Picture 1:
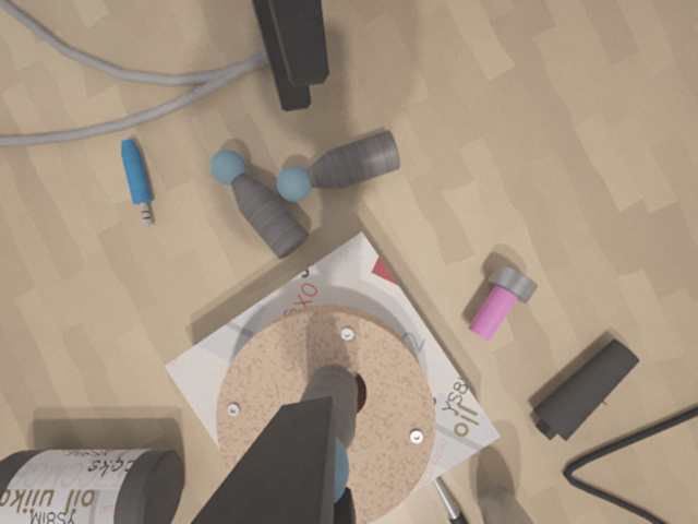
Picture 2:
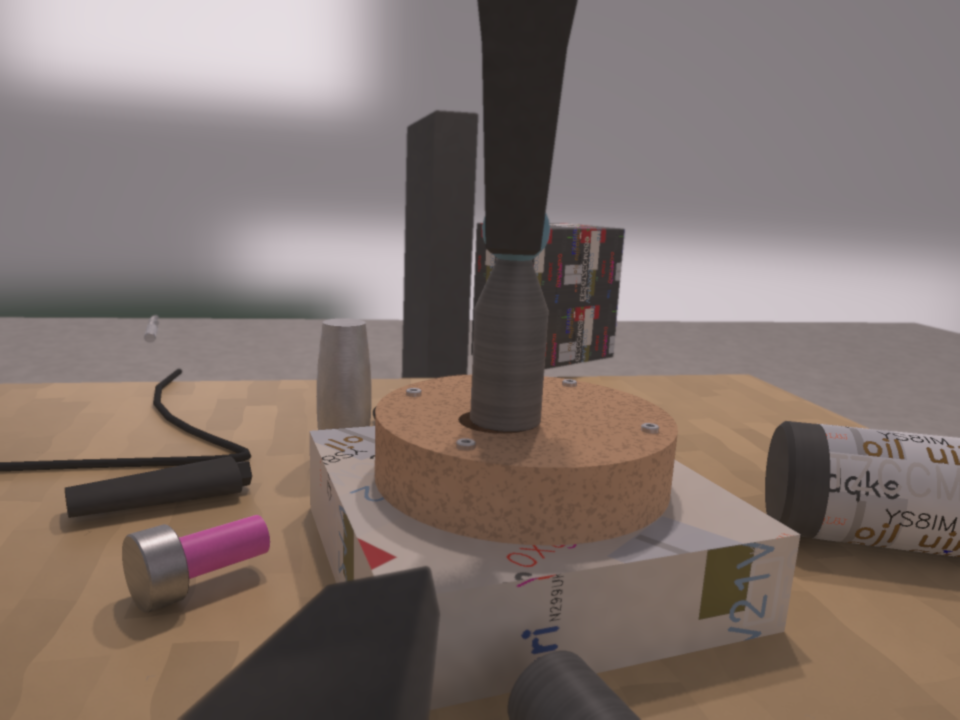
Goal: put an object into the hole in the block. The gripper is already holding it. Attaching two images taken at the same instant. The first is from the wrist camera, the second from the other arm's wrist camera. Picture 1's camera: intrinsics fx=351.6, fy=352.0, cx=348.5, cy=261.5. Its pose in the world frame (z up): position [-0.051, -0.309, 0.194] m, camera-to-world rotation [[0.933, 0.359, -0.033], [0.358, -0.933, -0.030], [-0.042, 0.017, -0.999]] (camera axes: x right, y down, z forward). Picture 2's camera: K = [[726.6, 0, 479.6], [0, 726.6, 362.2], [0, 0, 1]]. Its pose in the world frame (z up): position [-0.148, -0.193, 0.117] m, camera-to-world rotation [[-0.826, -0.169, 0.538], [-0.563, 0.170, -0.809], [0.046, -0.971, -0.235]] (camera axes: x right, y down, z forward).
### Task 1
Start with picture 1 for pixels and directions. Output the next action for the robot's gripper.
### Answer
Move the object 0.32 cm right and 0.11 cm away from the camera. Then slide it straight in.
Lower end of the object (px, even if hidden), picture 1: [332, 389]
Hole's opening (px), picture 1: [339, 392]
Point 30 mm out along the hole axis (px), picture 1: [333, 428]
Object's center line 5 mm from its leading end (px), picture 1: [331, 394]
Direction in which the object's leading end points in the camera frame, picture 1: [0.04, 0.00, 1.00]
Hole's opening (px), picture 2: [496, 420]
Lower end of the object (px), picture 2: [505, 420]
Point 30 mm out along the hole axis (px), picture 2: [501, 320]
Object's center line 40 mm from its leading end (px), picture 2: [513, 283]
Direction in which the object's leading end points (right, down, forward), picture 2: [-0.04, 0.97, 0.25]
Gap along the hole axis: 0.10 cm
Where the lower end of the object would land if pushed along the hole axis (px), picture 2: [505, 423]
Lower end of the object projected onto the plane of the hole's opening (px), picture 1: [332, 388]
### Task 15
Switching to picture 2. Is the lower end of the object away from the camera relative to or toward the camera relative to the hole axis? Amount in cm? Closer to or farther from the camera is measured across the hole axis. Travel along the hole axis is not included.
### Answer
Toward, 0.22 cm
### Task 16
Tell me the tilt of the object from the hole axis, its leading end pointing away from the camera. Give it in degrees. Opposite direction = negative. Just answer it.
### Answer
+1
